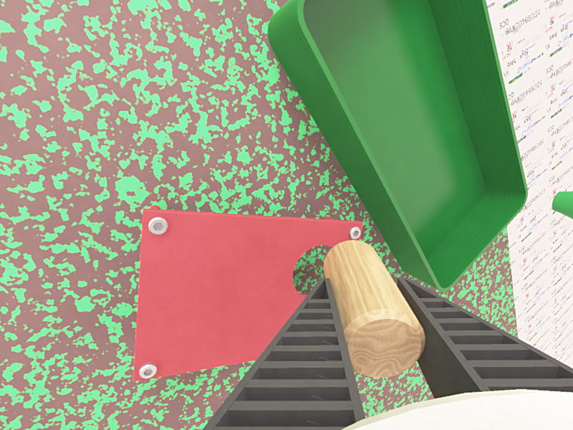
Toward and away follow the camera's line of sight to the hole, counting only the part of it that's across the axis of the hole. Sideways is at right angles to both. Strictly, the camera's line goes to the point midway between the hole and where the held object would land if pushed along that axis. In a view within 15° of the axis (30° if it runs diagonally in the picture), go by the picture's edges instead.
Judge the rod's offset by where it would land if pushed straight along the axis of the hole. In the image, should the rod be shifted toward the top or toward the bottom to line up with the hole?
Toward the bottom
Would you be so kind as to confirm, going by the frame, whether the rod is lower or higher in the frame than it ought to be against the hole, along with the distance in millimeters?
Higher, 12.5 mm
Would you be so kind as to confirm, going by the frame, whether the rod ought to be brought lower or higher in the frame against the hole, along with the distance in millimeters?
Lower, 12.5 mm
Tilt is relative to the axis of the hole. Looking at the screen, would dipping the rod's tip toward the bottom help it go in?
Yes
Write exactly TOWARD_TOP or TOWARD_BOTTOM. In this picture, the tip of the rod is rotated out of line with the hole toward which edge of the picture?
TOWARD_TOP
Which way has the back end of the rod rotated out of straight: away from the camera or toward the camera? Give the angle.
Toward the camera, 19°
